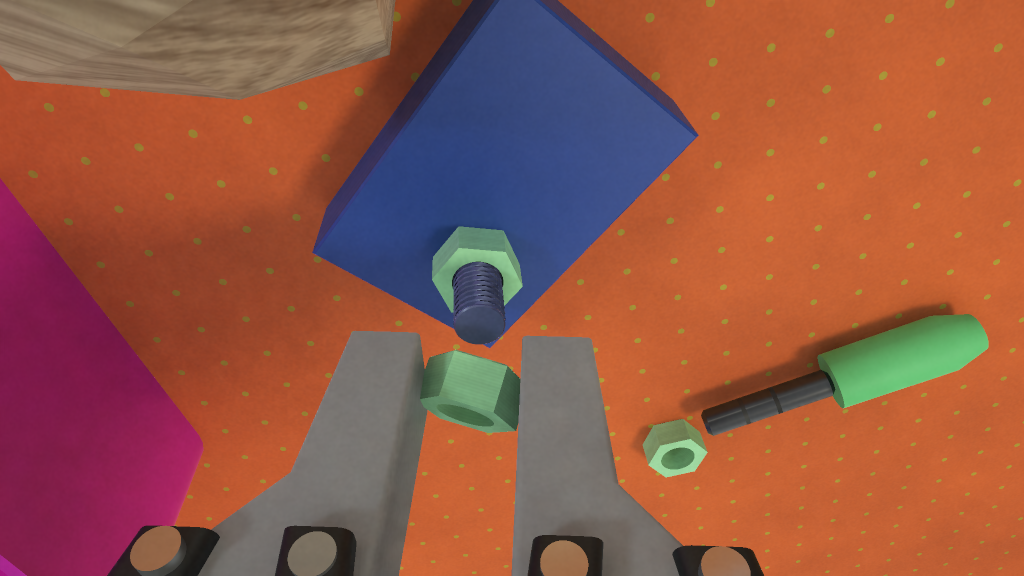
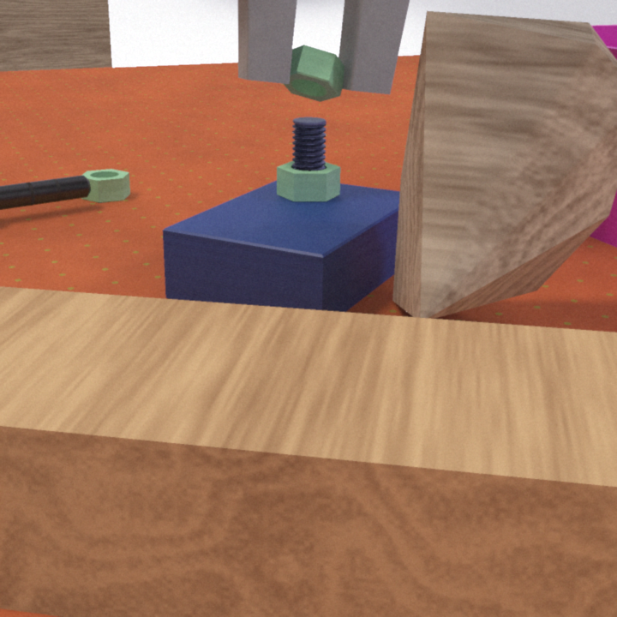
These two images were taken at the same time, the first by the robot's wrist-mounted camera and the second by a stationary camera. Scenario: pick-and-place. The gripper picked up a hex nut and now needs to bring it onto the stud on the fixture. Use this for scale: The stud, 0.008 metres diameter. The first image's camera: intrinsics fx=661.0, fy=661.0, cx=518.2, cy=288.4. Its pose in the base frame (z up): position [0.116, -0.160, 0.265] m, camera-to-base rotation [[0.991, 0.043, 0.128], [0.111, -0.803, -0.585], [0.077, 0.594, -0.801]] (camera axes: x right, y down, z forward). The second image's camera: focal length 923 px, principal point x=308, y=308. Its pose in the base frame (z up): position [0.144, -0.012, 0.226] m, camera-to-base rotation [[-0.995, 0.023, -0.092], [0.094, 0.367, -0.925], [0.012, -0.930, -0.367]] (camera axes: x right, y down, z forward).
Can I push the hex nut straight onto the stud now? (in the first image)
Not yet. Swing the hex nut's back end 19 degrees right and 28 degrees toward the camera, pivoting on its leading end. Move the hex nut 3 mm toward the camera. Then push it straight on.
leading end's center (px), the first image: x=479, y=370
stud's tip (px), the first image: x=479, y=326
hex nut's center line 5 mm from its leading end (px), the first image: x=468, y=403
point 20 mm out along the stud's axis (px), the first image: x=484, y=428
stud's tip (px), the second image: x=309, y=119
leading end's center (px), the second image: x=308, y=87
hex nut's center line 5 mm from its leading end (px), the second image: x=314, y=67
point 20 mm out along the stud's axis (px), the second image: x=310, y=28
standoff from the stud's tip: 7 mm
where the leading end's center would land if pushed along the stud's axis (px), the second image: x=308, y=117
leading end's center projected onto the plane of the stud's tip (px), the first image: x=478, y=339
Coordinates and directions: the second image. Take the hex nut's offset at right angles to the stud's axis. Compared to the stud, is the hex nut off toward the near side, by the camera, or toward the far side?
Toward the far side, 3 mm.
